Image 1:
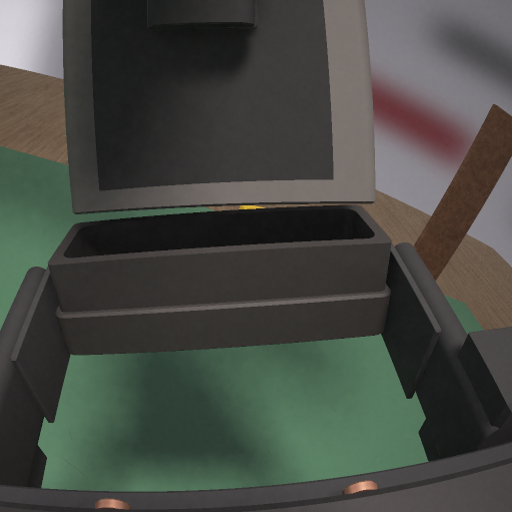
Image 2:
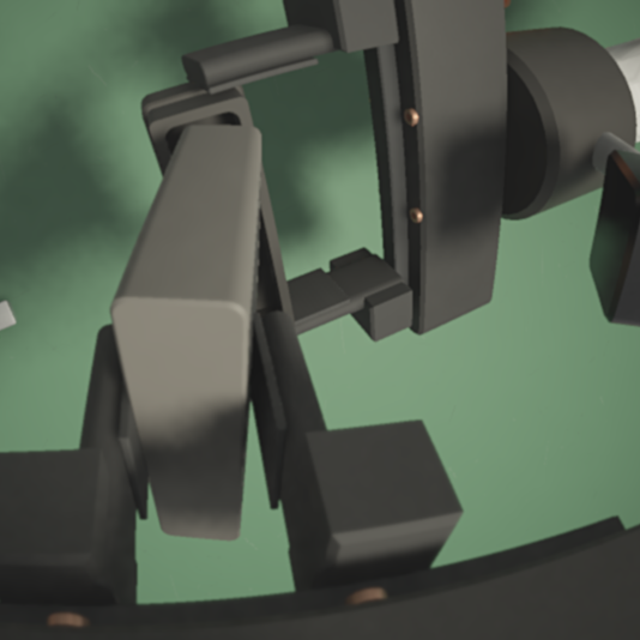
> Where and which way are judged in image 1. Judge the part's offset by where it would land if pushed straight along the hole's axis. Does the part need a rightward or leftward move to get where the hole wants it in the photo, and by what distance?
Leftward, 0.6 mm
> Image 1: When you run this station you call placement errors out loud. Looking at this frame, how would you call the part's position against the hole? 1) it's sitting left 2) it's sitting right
2
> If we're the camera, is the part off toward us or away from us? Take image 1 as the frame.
away from us
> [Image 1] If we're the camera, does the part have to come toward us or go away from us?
toward us
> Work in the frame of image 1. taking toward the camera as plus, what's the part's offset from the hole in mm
-3.4 mm
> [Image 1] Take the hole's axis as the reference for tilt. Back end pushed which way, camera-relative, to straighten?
Toward the camera.
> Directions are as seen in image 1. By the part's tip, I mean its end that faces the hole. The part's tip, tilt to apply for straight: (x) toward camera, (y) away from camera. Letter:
y
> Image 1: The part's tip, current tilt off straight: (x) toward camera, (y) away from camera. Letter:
x
